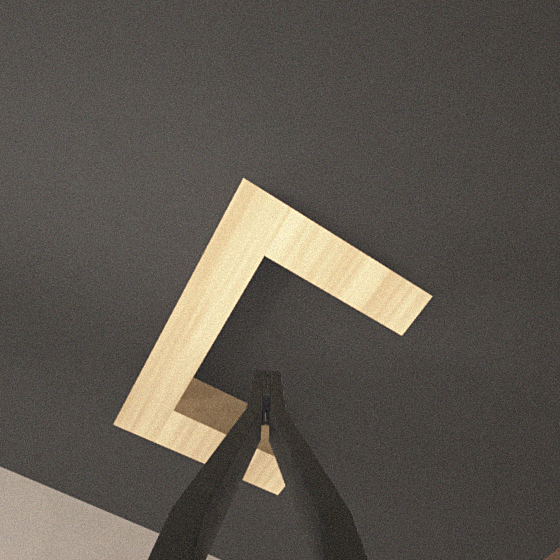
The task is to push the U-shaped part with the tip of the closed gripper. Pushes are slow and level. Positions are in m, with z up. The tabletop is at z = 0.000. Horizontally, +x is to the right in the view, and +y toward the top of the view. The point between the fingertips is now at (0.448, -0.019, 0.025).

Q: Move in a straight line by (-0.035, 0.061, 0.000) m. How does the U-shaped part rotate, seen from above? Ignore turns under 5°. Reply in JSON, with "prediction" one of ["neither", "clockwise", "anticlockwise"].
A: {"prediction": "neither"}
